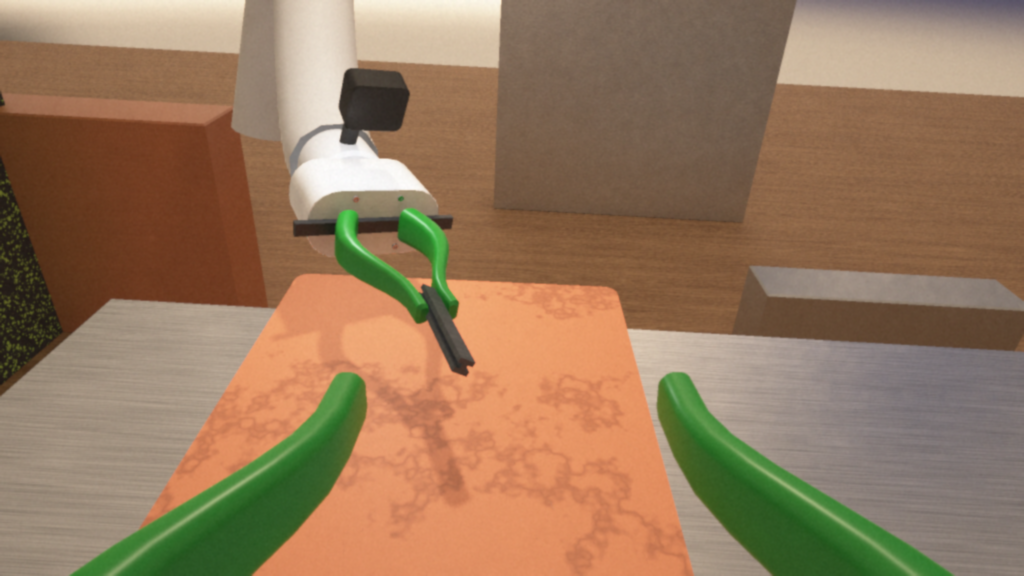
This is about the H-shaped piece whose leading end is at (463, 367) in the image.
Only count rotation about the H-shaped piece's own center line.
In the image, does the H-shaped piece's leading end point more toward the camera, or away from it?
Toward
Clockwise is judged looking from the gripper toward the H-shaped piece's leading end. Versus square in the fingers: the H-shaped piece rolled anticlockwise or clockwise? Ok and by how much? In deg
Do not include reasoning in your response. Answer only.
25.7° anticlockwise
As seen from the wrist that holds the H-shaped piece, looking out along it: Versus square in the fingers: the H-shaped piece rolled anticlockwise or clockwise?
Anticlockwise
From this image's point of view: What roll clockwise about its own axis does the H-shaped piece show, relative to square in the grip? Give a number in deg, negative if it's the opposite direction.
25.7
